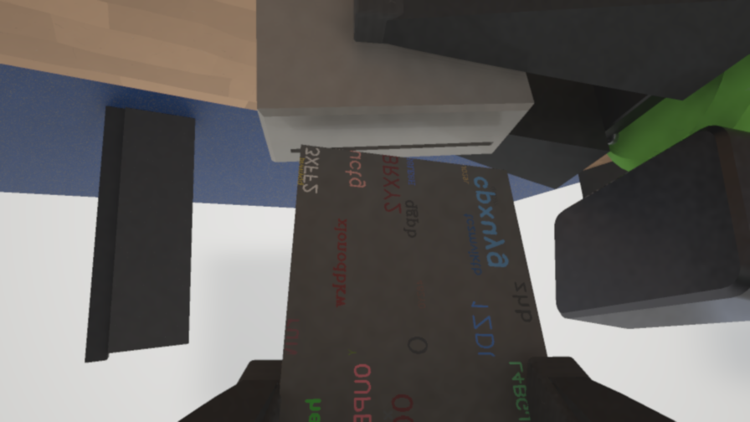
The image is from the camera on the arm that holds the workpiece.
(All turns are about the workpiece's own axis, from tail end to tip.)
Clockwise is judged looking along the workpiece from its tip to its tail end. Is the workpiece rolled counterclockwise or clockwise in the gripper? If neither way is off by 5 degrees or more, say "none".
Counterclockwise
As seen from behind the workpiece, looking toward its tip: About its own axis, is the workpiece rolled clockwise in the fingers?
Yes
